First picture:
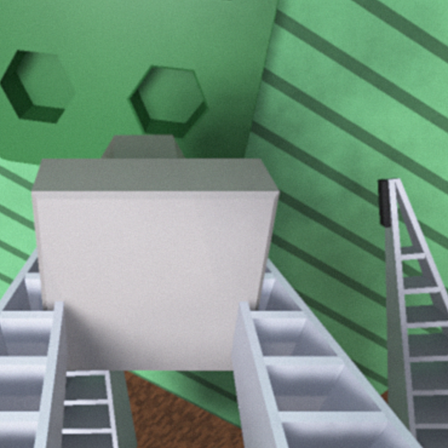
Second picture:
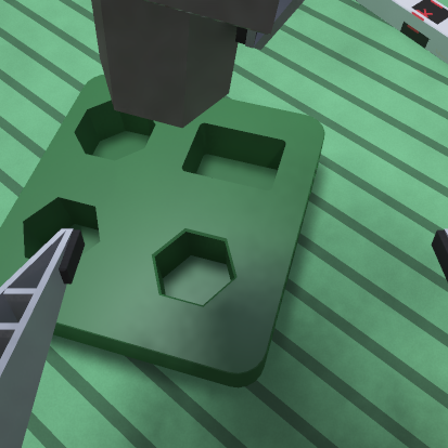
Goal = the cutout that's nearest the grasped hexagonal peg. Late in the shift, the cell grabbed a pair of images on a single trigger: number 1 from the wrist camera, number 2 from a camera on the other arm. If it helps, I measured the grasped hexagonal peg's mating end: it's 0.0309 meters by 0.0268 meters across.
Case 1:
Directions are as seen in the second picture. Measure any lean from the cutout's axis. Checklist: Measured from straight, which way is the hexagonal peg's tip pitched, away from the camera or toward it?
The tip is pitched 4° away from the camera.

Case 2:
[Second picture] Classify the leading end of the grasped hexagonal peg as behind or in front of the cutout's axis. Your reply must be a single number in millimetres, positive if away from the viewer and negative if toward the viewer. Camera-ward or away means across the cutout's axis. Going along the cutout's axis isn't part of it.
4.5

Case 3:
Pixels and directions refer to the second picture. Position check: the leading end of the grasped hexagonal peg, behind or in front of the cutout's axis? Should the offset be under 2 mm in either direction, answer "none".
behind

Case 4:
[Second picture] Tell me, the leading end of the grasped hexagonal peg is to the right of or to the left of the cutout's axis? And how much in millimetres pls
right, 2.2 mm

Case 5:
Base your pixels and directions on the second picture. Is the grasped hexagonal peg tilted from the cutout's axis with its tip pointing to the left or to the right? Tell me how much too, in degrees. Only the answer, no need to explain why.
left, 8°

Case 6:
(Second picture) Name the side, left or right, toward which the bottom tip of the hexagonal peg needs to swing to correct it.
right

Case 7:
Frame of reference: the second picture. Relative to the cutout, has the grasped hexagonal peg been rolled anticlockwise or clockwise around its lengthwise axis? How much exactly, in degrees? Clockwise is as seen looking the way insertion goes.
anticlockwise, 5°

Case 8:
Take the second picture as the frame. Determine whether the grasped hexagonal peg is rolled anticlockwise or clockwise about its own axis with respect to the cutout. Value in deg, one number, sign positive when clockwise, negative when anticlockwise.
-5

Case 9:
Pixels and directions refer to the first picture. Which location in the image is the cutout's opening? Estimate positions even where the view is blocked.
[167, 104]

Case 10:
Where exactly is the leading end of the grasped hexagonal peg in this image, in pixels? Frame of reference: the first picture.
[142, 178]

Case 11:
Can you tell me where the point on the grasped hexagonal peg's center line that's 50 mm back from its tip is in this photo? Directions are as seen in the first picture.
[151, 284]

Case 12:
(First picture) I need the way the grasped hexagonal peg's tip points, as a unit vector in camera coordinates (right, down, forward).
[0.00, -0.53, 0.85]

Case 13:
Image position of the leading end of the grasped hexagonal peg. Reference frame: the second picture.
[164, 79]

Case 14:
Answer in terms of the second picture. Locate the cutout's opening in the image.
[193, 265]

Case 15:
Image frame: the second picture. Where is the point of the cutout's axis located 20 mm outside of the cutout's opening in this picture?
[188, 242]

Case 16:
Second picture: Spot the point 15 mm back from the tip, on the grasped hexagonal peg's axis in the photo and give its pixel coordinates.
[165, 25]

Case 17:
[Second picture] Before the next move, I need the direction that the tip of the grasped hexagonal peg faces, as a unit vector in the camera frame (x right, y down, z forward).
[-0.14, 0.40, 0.90]

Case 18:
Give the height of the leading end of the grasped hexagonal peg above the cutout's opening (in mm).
91.1 mm

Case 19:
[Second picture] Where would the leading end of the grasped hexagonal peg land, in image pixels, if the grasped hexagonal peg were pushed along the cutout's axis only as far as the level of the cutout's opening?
[197, 255]

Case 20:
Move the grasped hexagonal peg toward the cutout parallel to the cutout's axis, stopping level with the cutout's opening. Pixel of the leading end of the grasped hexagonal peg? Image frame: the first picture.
[168, 92]

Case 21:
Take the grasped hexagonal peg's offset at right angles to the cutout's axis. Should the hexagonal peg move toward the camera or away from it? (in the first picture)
away
